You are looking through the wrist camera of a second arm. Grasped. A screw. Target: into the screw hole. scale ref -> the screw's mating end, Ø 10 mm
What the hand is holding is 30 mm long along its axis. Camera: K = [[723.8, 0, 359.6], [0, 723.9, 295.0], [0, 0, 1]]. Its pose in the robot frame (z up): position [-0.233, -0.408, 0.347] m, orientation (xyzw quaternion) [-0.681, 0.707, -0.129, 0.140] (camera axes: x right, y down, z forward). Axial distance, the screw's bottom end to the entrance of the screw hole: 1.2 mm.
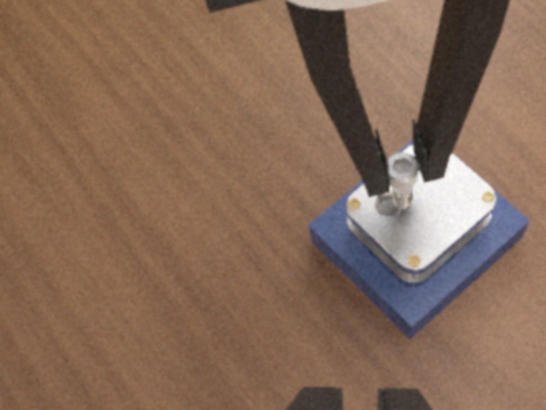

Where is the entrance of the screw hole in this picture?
(388, 204)
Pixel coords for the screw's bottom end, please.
(402, 200)
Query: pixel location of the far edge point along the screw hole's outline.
(389, 193)
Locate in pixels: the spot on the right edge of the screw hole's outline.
(400, 204)
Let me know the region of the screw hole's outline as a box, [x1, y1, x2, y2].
[377, 193, 400, 214]
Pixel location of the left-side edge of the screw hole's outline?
(377, 203)
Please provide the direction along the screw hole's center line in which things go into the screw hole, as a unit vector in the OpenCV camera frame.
[0.02, 0.37, 0.93]
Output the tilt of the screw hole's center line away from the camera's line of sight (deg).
29
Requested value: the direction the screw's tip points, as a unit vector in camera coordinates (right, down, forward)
[0.06, 0.38, 0.92]
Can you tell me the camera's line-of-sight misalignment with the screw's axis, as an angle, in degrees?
30
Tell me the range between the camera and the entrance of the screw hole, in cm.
35.0 cm
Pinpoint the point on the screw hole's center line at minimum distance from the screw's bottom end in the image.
(388, 202)
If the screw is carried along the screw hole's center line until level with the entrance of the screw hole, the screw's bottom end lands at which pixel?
(402, 201)
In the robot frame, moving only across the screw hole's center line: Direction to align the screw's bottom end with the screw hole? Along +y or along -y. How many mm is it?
6.6 mm +y
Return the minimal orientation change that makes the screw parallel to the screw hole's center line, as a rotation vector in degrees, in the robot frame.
[2, -1, 0]
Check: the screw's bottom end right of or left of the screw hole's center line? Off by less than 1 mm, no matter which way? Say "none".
right
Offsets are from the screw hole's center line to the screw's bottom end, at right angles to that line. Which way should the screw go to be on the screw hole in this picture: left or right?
left
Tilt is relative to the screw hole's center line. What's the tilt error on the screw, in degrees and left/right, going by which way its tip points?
2° right
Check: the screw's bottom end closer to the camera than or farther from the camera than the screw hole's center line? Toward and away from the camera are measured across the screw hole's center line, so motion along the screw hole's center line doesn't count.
farther
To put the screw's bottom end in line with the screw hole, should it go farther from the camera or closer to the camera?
closer
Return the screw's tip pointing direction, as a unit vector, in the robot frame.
[-0.01, -0.04, -1.00]
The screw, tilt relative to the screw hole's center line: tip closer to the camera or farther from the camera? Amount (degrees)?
0 degrees
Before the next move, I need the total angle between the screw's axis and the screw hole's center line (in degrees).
2
